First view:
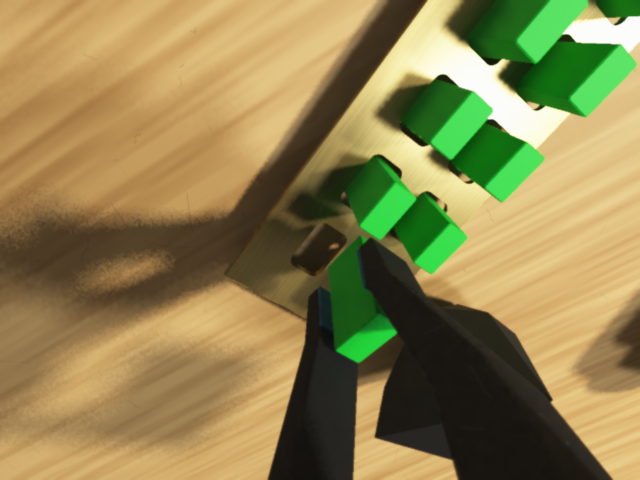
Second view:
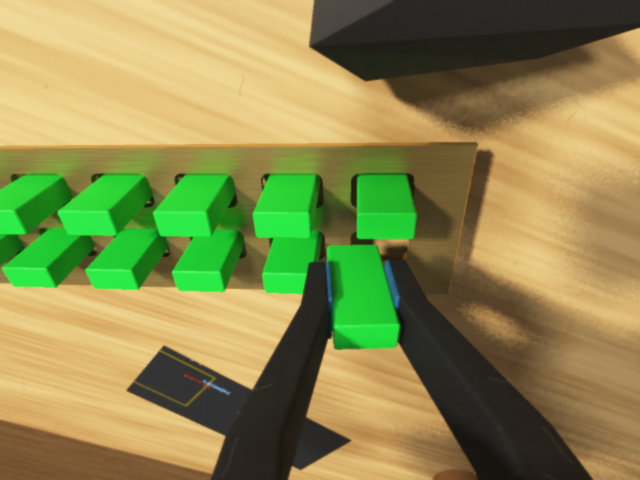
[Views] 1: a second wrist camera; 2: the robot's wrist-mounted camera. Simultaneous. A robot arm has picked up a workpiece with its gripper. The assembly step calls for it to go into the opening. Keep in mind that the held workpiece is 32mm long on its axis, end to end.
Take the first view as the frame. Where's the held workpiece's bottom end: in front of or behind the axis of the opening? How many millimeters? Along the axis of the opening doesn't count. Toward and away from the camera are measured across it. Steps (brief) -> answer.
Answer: The first view: tip at [353, 257], opening at [318, 250]
The second view: tip at [352, 255], opening at [379, 246]
Let g be the gap along the axis, d the offset away from the first view's camera, and s the offset to the right in the first view
s ≈ 9.9 mm
In the first view it looks 3.9 mm out along the axis: 0.5 g + 0.86 d - 0.07 s = 3.9
In the second view it looks 2.1 mm out along the axis: 0.58 g - 0.56 d - 0.59 s = 2.1
Solving: g = 12.1 mm, d = -1.7 mm
So: 1.7 mm in front
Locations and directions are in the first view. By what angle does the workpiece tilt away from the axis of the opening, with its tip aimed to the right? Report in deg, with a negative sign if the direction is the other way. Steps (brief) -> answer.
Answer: Tip at [353, 257]
30 mm back along its center line: [366, 333]
If it were straight, that would be at [375, 324]
The difference has a component of 10.4 px to the left
At about 4.34 px/mm, that's 10.4 / 4.34 = 2.4 mm
Its back end leans asin(2.4 / 30) = 5° that way, so its tip points to the right
So: 5
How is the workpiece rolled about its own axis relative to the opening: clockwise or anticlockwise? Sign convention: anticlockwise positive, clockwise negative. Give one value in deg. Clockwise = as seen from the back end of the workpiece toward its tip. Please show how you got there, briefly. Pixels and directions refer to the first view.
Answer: Across its tip, its midline runs from [336, 273] to [370, 241]
Matched to the opening, that would run from [337, 273] to [369, 240]
So it's rolled about 2° clockwise
So: -2
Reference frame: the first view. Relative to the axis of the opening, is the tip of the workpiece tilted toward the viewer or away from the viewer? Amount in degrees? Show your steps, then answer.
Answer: Tip at [353, 257]
30 mm back along its center line: [366, 333]
If it were straight, that would be at [375, 324]
The difference has a component of 7.9 px away from the viewer
At about 3.28 px/mm, that's 7.9 / 3.28 = 2.4 mm
Its back end leans asin(2.4 / 30) = 5° that way, so its tip points toward the viewer
So: 5 degrees toward
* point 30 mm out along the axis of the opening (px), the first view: [328, 307]
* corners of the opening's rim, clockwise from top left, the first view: [321, 219], [350, 238], [316, 278], [287, 262]
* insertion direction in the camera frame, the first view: [-0.09, -0.47, 0.88]
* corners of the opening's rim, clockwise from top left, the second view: [350, 231], [409, 231], [406, 261], [350, 260]
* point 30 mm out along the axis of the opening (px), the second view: [384, 312]
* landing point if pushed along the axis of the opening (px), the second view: [352, 233]
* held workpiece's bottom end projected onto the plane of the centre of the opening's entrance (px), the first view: [346, 238]
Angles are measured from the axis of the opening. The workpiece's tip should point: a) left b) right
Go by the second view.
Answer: b
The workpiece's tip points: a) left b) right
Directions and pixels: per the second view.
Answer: a
